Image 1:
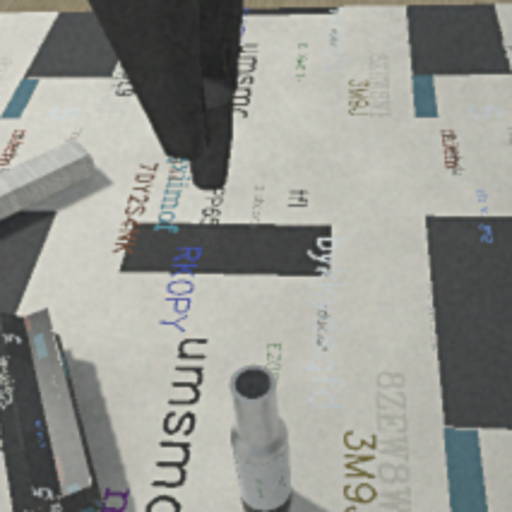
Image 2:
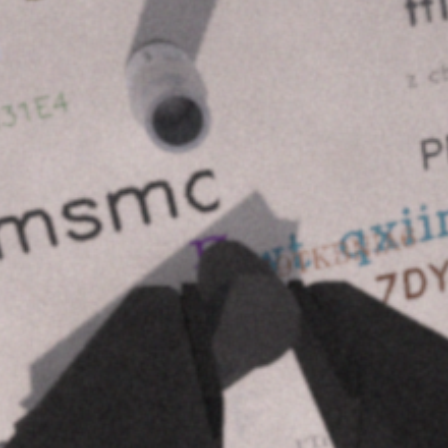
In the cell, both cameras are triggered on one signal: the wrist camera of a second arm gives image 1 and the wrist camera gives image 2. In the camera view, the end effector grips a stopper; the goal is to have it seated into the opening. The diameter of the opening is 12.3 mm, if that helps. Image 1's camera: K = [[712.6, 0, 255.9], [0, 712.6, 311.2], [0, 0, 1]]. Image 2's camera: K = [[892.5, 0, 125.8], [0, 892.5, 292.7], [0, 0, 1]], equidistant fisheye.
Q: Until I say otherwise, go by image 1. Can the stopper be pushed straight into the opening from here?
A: No. Swing the stopper's tail end 5° left, pivoting on its leading end. Move the stopper 4.7 mm right and 1.5 mm to the near side. Then slide it straight in.
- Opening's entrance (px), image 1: [253, 383]
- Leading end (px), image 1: [209, 179]
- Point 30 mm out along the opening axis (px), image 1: [246, 326]
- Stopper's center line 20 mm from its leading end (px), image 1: [207, 109]
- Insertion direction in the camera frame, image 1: [0.06, 0.65, 0.76]
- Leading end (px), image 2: [226, 268]
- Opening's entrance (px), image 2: [177, 121]
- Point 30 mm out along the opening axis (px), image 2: [189, 149]
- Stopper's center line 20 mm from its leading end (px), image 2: [246, 310]
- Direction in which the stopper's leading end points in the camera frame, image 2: [-0.01, -0.29, 0.96]
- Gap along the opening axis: 86.2 mm
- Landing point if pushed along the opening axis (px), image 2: [180, 141]
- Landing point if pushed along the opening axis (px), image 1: [238, 381]
